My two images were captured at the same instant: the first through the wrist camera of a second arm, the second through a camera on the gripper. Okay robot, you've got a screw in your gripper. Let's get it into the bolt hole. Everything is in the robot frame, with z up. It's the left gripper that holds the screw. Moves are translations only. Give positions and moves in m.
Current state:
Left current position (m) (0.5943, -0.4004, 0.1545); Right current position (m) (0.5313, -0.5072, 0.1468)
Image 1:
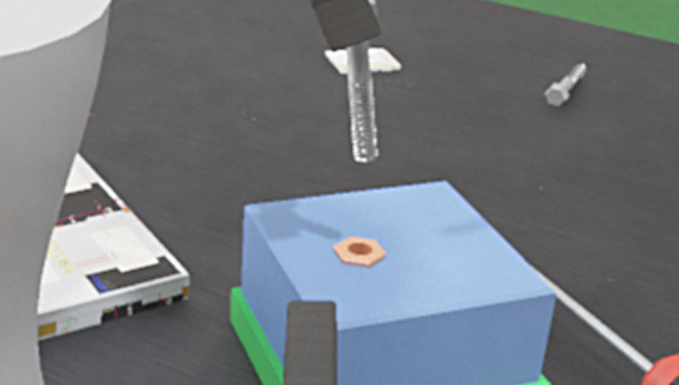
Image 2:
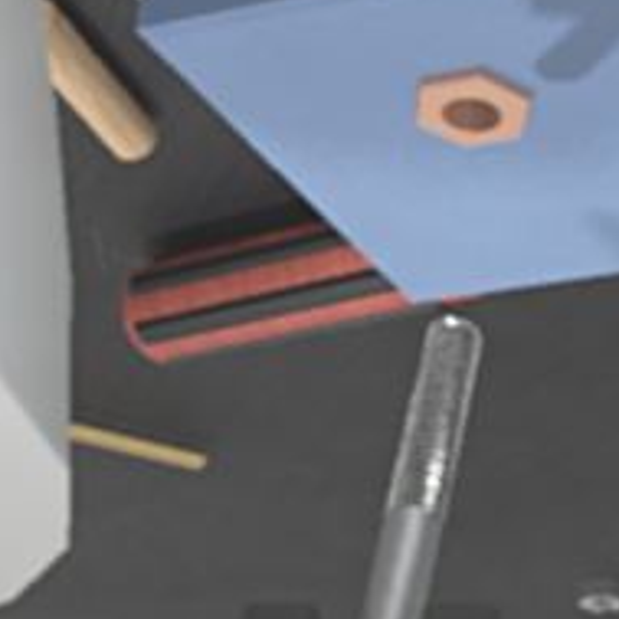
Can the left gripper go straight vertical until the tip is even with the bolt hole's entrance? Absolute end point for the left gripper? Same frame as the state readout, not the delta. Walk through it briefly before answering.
Now at (0.5943, -0.4004, 0.1545)
Move by (0.0000, 0.0000, -0.0287)
x: 0.5943 + 0.0000 = 0.5943
y: -0.4004 + 0.0000 = -0.4004
z: 0.1545 - 0.0287 = 0.1258
Final answer: (0.5943, -0.4004, 0.1258)
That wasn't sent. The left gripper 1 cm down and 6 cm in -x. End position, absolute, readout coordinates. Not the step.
(0.5343, -0.4004, 0.1445)
